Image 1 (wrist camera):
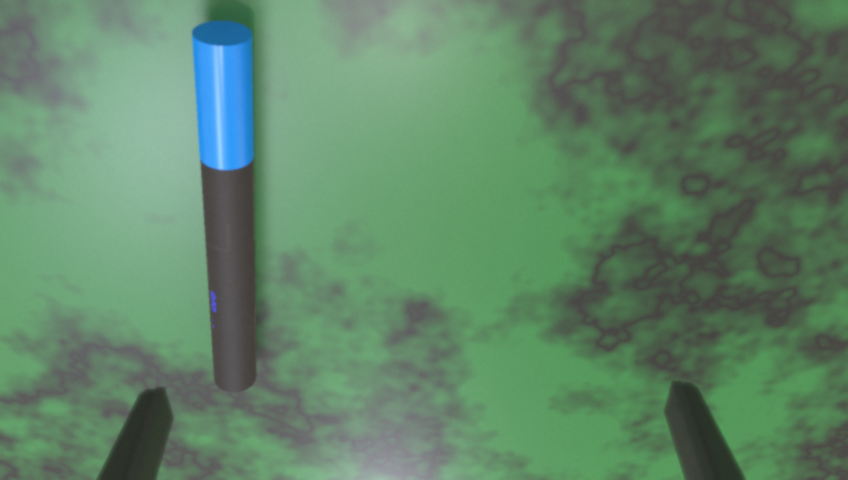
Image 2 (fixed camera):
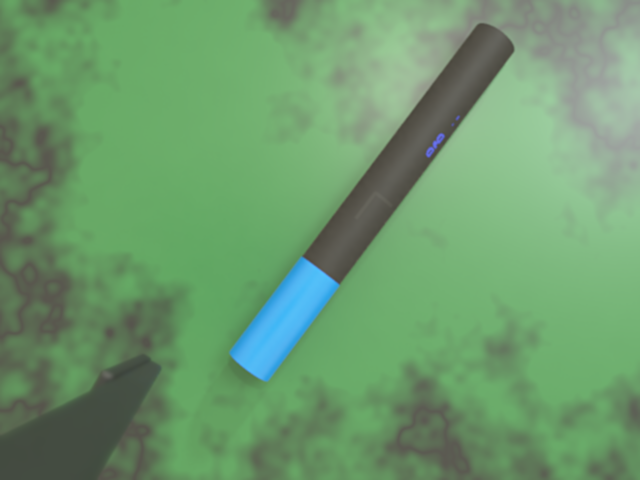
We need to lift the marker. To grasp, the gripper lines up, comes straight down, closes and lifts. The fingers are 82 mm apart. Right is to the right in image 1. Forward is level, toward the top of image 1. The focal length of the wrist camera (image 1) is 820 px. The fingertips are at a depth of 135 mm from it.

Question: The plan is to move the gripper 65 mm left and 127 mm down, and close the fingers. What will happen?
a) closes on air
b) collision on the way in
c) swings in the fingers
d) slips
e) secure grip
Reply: e
